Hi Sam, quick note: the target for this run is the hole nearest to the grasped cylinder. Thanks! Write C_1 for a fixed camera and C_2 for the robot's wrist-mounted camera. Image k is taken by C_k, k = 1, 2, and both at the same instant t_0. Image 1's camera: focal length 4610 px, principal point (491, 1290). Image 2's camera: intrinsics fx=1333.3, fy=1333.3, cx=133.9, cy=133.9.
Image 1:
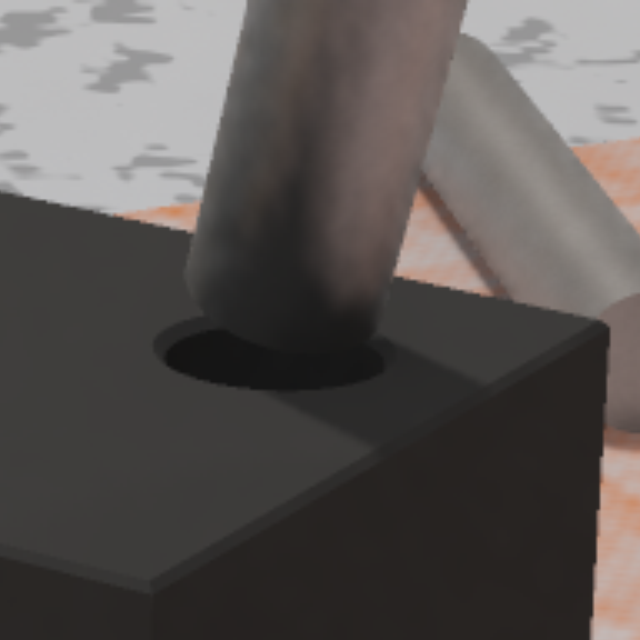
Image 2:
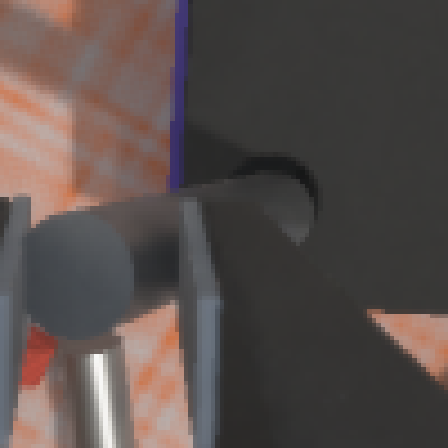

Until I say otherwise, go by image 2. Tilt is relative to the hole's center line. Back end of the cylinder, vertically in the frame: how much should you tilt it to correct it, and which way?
9°, down
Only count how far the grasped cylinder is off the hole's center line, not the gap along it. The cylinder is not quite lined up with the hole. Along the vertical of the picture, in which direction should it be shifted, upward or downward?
Upward
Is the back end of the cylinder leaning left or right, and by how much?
Left, 17°
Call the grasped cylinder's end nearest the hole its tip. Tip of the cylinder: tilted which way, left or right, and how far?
17° to the right
